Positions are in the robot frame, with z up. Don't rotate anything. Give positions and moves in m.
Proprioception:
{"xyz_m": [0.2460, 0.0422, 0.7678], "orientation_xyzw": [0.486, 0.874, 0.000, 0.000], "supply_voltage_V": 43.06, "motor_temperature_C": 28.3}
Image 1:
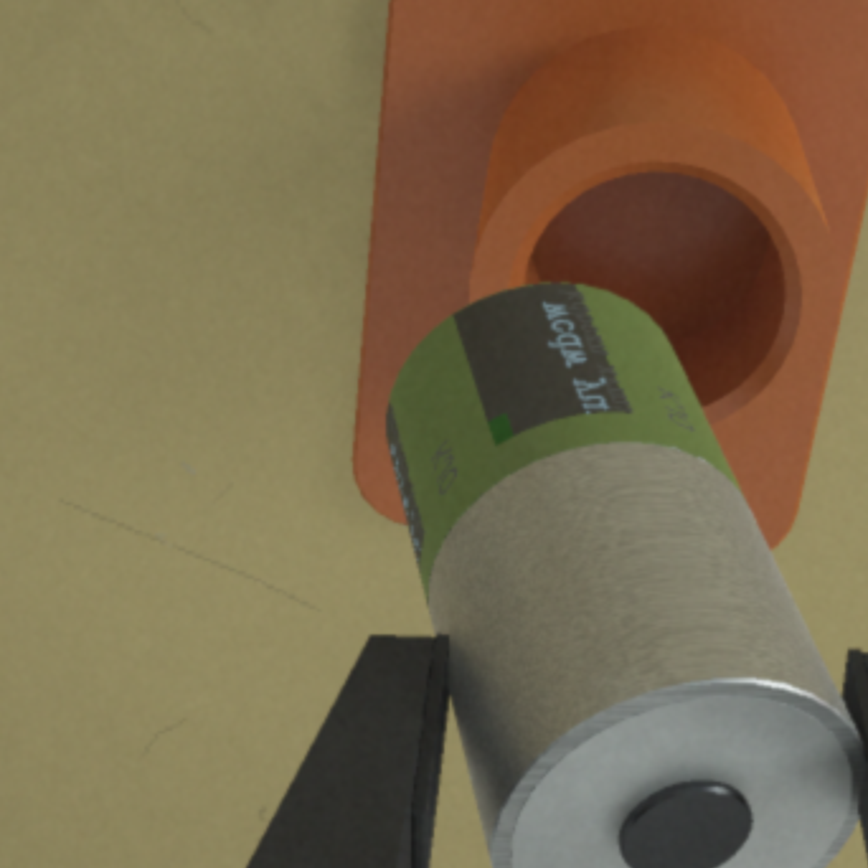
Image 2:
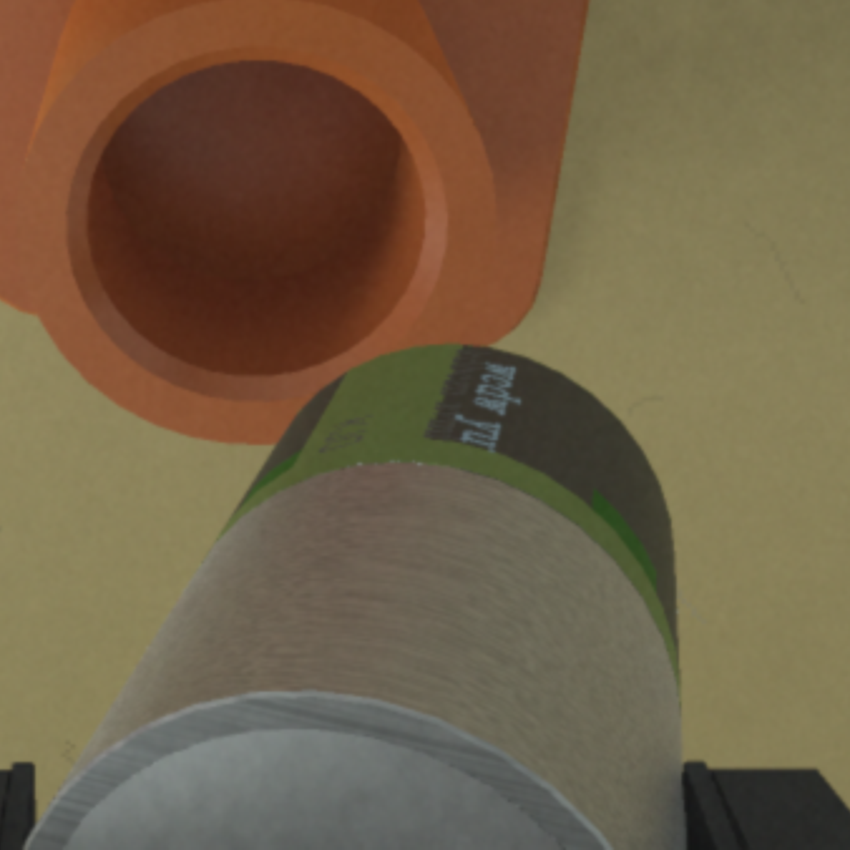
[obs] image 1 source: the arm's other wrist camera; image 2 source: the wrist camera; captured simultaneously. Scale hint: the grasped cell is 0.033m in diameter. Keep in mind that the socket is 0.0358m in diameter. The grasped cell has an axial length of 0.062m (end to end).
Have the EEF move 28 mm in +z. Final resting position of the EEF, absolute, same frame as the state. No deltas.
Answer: [0.2460, 0.0422, 0.7958]
